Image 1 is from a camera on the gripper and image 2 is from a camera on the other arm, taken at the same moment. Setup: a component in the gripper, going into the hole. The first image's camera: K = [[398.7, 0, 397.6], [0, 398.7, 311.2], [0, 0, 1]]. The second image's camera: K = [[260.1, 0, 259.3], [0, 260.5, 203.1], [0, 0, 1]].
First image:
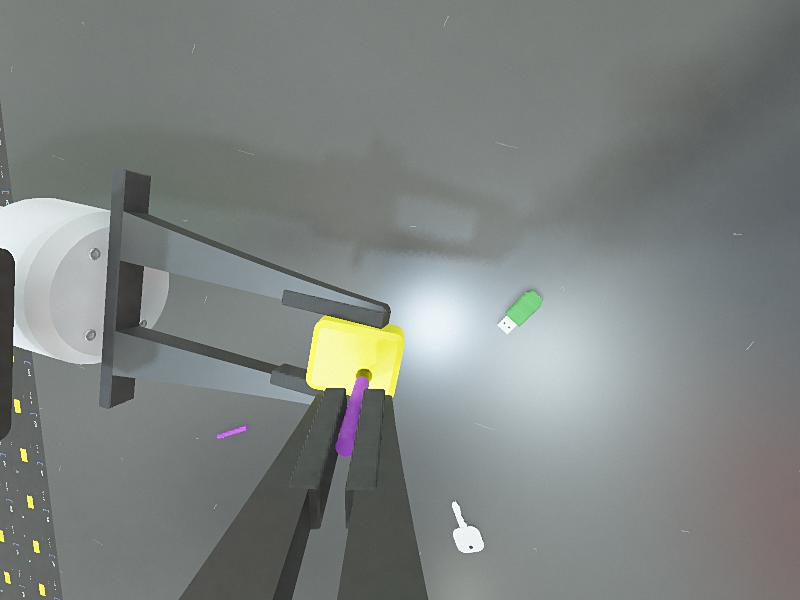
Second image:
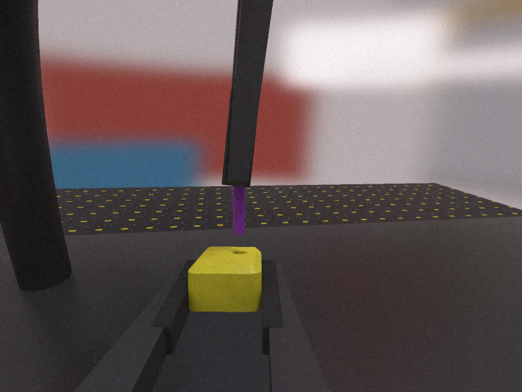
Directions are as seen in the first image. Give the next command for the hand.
It's lined up and straight, so guide it straight in.
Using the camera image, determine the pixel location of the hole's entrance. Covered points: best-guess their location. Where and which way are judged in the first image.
[364, 376]
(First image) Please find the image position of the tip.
[362, 383]
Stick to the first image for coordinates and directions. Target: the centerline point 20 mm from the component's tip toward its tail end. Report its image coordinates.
[355, 408]
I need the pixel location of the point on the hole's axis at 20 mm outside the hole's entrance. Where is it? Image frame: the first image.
[358, 398]
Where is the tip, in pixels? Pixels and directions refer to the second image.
[238, 234]
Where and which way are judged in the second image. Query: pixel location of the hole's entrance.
[239, 252]
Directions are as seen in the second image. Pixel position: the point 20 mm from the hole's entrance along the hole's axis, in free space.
[239, 205]
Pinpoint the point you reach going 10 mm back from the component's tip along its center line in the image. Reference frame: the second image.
[238, 210]
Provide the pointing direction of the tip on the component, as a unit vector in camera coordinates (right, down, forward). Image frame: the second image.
[0.00, 1.00, 0.06]
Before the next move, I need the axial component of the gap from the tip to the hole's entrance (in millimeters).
7.8
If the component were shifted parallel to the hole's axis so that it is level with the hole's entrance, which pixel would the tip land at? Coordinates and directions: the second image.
[238, 252]
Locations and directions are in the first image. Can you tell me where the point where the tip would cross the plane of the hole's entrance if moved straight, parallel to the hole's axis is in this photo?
[364, 375]
